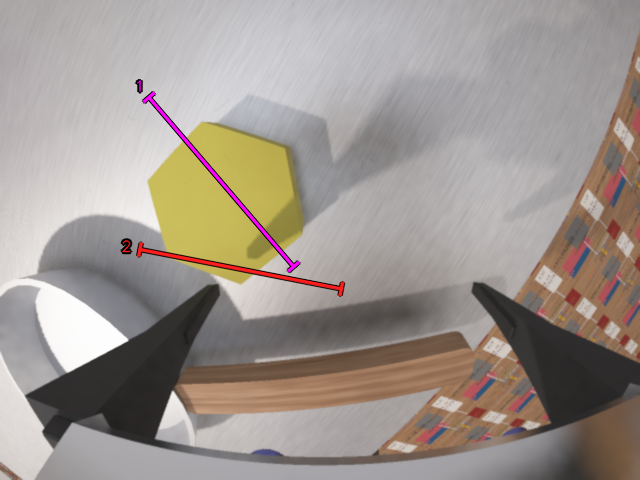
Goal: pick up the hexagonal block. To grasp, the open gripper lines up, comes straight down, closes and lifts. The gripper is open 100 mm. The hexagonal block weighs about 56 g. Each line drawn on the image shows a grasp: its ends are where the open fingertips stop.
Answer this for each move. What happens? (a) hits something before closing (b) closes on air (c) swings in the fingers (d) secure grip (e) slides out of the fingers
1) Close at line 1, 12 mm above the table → d
